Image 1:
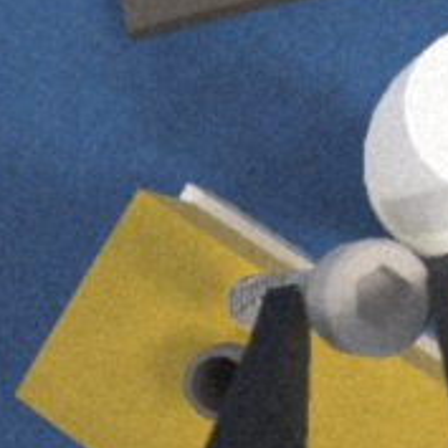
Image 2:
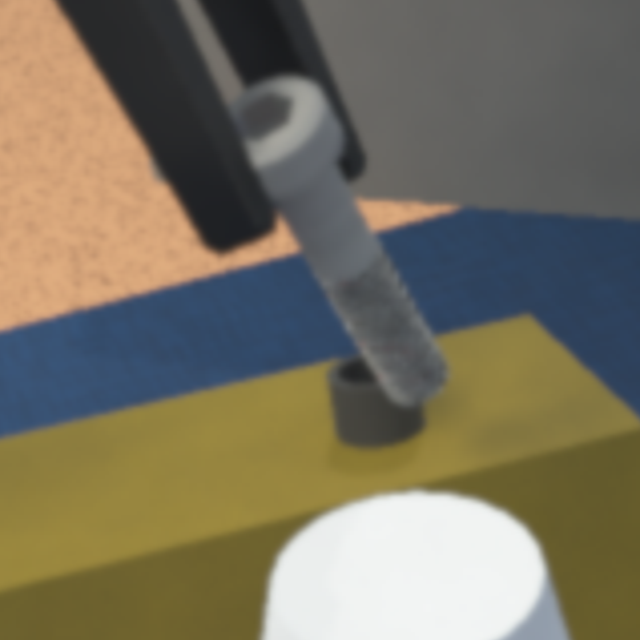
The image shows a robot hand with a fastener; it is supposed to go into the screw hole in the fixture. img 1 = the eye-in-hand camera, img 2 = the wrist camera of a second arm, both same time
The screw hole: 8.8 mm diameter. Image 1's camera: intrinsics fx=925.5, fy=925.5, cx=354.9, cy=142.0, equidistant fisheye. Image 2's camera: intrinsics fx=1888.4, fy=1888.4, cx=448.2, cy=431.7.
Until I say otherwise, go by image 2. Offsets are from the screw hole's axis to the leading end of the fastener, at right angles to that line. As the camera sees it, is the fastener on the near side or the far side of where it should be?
the near side
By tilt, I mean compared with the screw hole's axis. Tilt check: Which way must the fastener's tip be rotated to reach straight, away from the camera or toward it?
The tip must be rotated 23° toward the camera.
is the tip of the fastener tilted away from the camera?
yes
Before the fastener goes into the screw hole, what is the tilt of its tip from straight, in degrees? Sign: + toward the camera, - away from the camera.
-23°
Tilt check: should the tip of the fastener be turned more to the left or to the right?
left
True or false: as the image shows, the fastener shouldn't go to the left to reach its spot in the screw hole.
False
